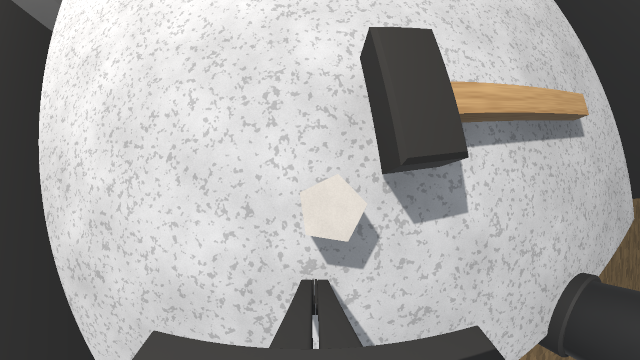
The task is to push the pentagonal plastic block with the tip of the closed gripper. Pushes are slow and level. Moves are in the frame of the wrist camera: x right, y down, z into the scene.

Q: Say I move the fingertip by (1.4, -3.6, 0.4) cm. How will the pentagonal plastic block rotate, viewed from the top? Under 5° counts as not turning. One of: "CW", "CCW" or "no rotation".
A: CCW

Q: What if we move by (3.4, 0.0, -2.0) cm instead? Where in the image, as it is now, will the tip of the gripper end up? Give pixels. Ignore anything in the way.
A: (378, 296)

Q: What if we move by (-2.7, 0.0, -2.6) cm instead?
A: (260, 302)
